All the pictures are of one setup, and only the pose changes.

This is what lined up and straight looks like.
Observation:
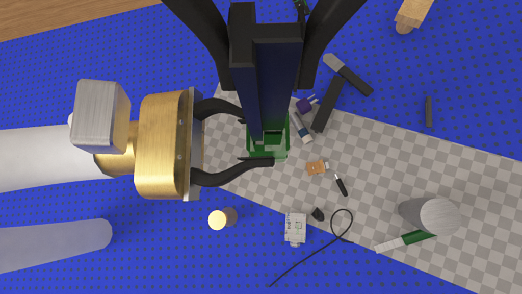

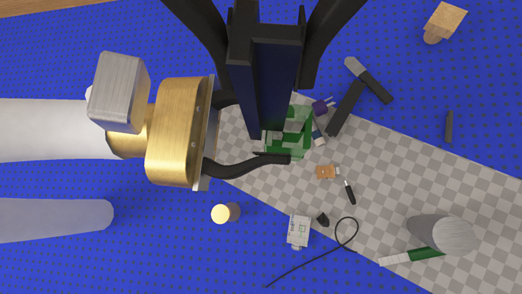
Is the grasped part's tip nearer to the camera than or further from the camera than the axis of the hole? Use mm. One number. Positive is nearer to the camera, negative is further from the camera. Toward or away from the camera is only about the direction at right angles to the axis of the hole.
3.5

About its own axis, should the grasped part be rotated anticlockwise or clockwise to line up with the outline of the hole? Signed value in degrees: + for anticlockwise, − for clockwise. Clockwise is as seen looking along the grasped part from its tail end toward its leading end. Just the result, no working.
0
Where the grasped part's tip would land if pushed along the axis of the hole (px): [267, 126]

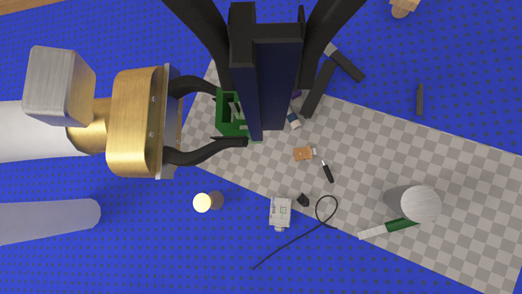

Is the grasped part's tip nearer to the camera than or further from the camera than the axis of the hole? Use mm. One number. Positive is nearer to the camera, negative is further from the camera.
21.0

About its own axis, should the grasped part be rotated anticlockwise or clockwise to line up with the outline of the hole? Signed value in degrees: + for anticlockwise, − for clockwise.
-2
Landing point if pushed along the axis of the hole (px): [267, 126]

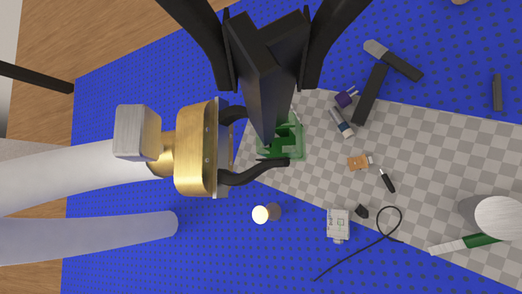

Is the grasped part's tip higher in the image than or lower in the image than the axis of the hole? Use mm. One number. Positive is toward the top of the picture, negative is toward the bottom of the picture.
0.0

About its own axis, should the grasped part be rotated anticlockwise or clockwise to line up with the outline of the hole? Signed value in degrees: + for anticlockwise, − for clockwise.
-29
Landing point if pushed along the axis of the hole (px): [277, 132]

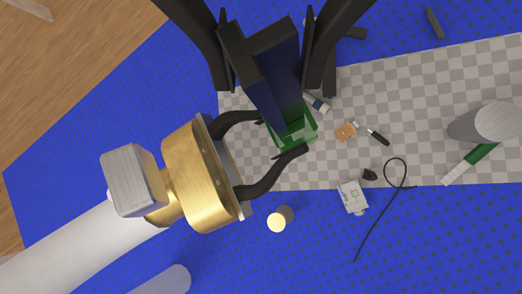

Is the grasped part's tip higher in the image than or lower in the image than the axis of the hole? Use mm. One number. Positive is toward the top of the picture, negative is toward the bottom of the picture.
-0.1

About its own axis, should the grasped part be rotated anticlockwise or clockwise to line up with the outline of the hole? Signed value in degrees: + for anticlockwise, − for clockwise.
0
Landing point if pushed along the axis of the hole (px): [288, 119]

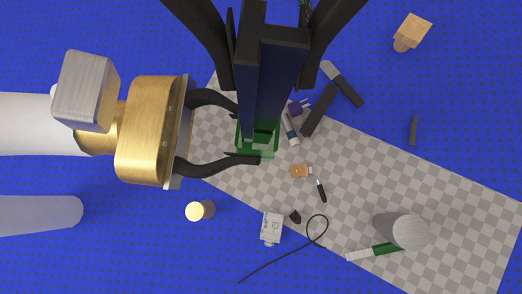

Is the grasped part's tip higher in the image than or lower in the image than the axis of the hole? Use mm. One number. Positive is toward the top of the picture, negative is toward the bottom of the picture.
0.2

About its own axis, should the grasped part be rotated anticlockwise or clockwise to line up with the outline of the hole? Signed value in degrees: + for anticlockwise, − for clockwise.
0
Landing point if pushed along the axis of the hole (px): [258, 127]

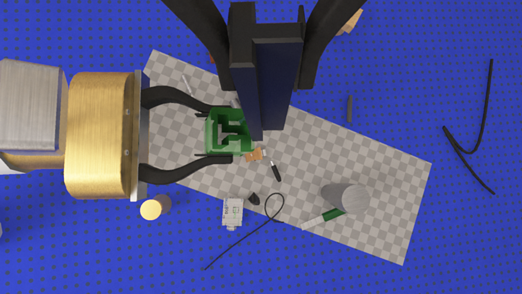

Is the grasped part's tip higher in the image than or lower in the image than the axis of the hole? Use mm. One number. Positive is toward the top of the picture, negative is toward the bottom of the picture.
1.5

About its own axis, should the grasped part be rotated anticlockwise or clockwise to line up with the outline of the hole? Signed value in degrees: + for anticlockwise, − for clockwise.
1
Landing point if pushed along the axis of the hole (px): [261, 129]

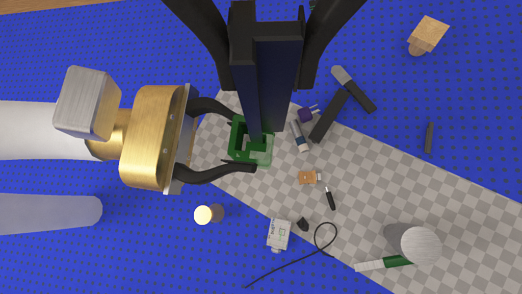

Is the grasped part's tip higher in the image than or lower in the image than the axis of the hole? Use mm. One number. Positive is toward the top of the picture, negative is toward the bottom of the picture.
4.0

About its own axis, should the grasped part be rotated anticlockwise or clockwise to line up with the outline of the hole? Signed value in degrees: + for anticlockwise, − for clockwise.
-8
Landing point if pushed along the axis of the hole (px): [267, 132]
